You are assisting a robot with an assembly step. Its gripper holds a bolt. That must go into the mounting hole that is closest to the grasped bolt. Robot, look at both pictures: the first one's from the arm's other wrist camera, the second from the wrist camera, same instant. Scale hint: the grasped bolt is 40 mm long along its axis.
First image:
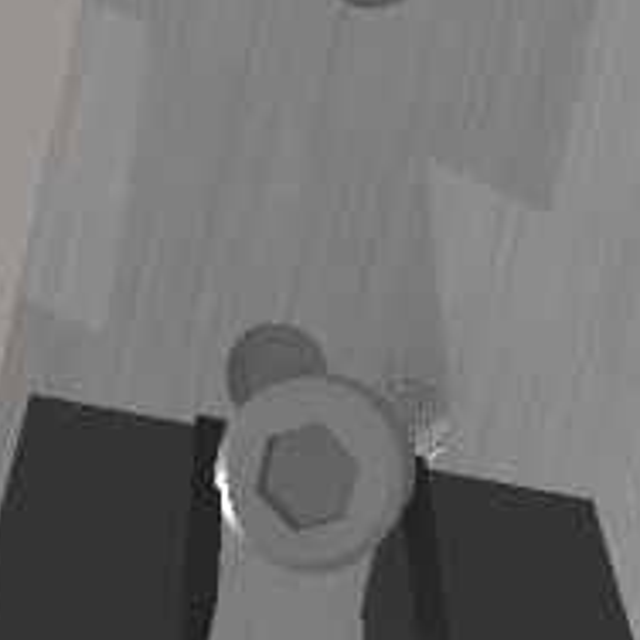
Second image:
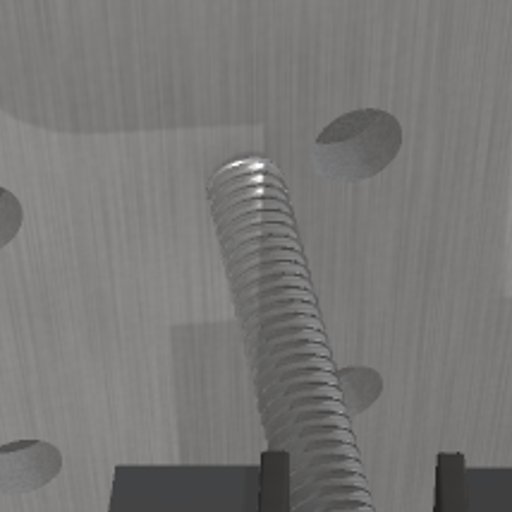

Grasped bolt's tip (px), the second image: [244, 181]
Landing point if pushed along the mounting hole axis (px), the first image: [408, 417]
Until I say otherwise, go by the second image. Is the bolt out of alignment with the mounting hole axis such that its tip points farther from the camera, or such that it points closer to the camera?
Closer
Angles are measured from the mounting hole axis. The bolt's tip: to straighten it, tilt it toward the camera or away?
Away, by 7°.
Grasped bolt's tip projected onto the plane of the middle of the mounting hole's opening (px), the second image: [238, 168]
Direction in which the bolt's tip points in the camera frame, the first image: [0.18, 0.17, 0.97]
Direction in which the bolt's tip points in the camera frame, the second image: [-0.23, -0.83, 0.51]
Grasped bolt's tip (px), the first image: [403, 422]
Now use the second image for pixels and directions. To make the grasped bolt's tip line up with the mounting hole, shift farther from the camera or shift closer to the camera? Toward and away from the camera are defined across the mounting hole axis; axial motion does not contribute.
Farther
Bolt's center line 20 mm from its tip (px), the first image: [361, 445]
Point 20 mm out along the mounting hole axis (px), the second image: [448, 337]
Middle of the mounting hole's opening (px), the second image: [357, 146]
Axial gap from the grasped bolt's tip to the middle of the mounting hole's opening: 1.5 mm
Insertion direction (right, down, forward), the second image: [-0.30, -0.73, 0.62]
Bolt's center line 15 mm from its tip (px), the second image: [287, 350]
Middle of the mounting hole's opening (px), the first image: [277, 377]
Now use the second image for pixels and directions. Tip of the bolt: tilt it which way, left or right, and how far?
6° to the left
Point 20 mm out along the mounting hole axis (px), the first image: [184, 438]
